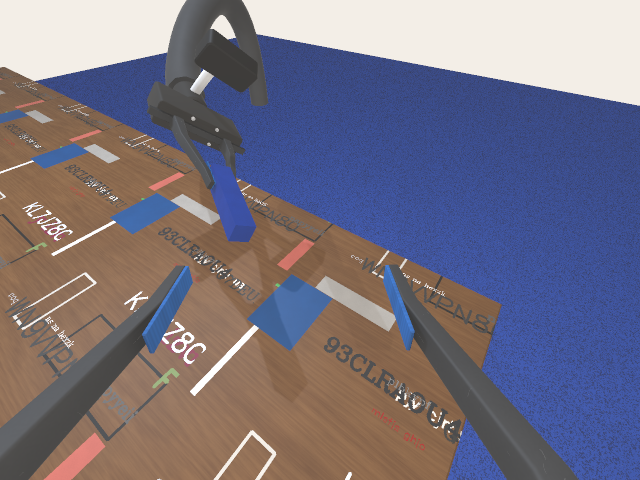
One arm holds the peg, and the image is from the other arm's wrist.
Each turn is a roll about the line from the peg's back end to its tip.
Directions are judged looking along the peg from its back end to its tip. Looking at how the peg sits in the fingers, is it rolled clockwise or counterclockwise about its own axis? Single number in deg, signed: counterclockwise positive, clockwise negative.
-10
